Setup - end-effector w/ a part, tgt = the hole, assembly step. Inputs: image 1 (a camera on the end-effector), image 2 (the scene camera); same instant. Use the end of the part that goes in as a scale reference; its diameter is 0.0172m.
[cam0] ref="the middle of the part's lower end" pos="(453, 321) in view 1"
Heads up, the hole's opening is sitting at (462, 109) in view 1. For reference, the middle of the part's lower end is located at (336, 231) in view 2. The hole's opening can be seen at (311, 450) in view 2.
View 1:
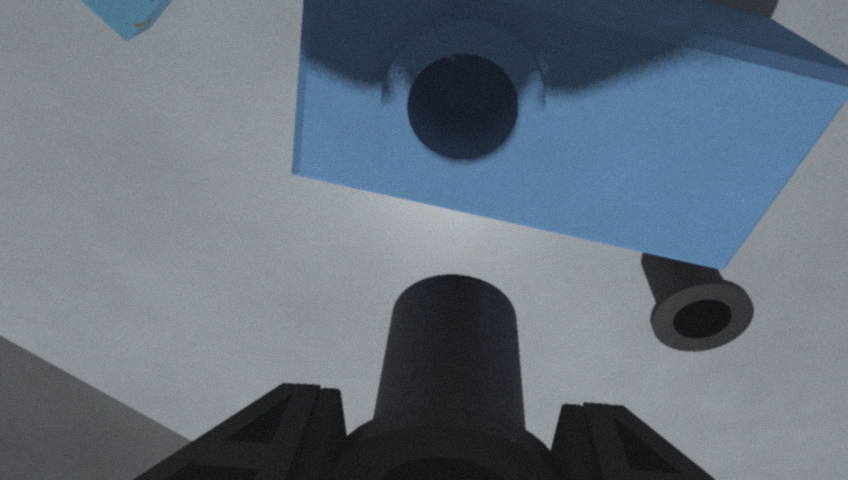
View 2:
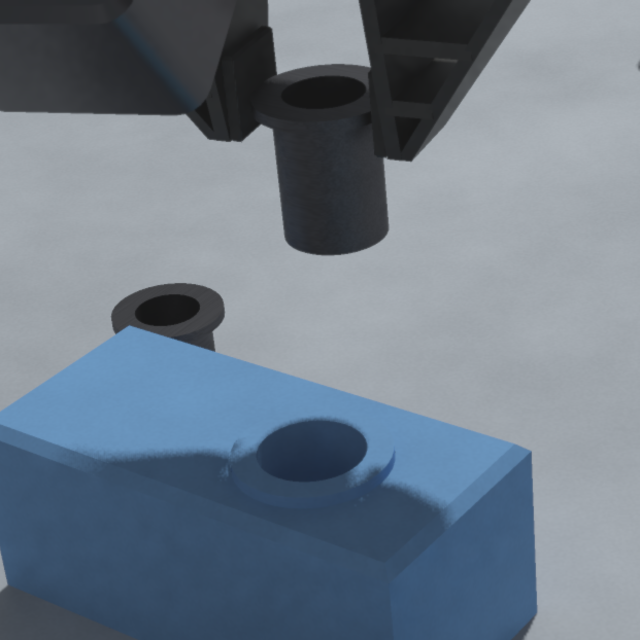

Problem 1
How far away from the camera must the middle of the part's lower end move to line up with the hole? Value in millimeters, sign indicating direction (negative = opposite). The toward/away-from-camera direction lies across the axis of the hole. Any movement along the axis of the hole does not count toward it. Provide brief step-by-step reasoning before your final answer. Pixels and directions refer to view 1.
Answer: View 1: leading end at (453, 321), hole at (462, 109)
View 2: leading end at (336, 231), hole at (311, 450)
Let g be the gap along the axis, d the offset away from view 1's camera, and s the offset to the right in view 1
s ≈ 0.4 mm
In view 1 it looks 28.5 mm out along the axis: 0.39 g + 0.92 d - 0.01 s = 28.5
In view 2 it looks 35.3 mm out along the axis: 0.84 g + 0.48 d + 0.26 s = 35.3
Solving: g = 31.9 mm, d = 17.4 mm
Answer: -17.4

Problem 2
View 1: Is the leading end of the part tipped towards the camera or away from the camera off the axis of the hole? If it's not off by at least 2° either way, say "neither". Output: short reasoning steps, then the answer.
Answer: If it were straight, the part would be seen about 45° from end-on
It's seen about 45° from end-on
Its rear end leans 45 - 45 = 0°
Answer: neither
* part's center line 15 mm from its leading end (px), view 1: (449, 414)
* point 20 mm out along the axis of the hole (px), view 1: (458, 168)
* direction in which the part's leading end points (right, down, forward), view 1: [0.08, -0.59, 0.80]
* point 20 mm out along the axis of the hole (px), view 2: (300, 346)
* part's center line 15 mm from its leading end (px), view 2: (328, 147)
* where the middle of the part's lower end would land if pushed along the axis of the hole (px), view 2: (352, 397)
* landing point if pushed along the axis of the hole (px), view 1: (459, 198)
